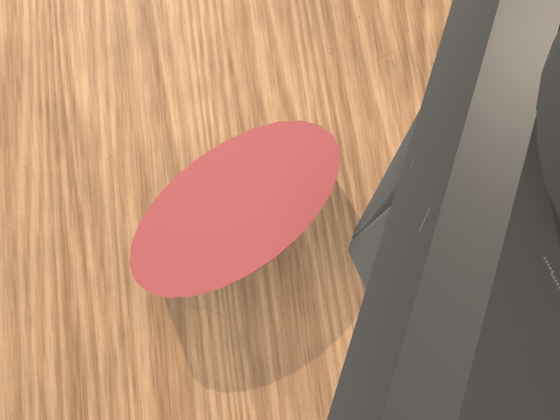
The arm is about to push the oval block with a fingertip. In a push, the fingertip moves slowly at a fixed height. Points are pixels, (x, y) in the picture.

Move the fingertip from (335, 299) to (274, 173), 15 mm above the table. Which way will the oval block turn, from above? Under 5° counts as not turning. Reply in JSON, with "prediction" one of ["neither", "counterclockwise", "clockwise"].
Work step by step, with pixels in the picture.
In the picture, it goes mostly up.
The center of mass is at (239, 212).
The push's line passes right of the center of mass.
Pushing up, right of the center of mass, turns it counterclockwise.
Answer: {"prediction": "counterclockwise"}
